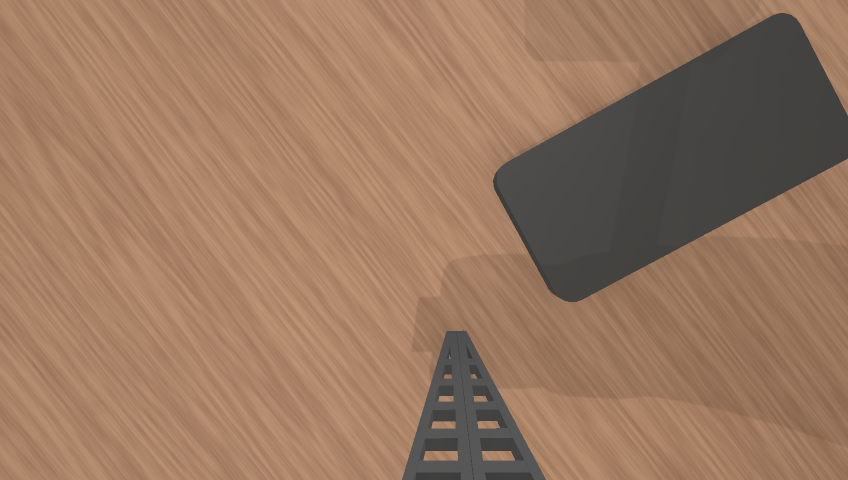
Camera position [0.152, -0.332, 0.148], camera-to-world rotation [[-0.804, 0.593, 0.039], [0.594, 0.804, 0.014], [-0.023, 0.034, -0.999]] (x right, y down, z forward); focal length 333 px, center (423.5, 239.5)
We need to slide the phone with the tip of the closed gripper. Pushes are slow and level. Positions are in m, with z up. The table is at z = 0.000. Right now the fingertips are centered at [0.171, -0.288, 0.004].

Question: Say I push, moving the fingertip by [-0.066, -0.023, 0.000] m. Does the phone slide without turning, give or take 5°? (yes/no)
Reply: no

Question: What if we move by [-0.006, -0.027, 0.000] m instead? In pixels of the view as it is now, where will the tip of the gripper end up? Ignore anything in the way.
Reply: [431, 277]

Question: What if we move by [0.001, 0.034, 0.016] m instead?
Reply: [509, 420]
